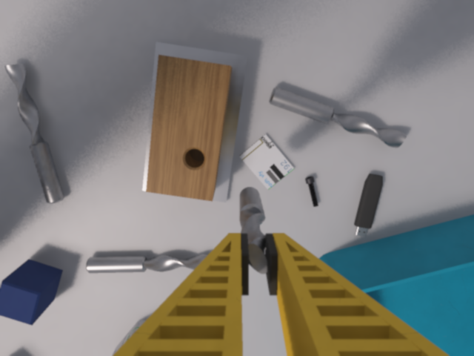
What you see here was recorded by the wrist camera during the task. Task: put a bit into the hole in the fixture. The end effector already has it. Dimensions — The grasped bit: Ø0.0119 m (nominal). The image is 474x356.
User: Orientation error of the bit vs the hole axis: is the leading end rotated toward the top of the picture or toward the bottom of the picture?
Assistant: Down

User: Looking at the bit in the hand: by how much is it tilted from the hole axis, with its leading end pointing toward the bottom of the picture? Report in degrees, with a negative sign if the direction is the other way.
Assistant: 4

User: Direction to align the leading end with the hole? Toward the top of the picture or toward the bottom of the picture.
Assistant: Up

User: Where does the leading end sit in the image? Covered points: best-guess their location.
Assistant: [249, 196]

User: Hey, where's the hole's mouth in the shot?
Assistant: [194, 158]

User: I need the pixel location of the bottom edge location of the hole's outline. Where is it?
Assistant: [194, 168]

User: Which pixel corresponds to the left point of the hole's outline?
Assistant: [184, 158]

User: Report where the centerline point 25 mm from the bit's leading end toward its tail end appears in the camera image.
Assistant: [251, 207]

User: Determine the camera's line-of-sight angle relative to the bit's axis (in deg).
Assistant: 13

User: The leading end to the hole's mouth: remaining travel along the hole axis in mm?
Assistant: Unclear when looking along the axis: about 8 to 33 mm. A look from the side would settle it.

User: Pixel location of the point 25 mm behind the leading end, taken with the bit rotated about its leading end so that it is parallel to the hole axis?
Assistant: [250, 210]

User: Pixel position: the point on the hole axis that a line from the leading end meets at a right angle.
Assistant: [190, 164]

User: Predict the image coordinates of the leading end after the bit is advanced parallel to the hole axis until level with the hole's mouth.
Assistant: [249, 188]
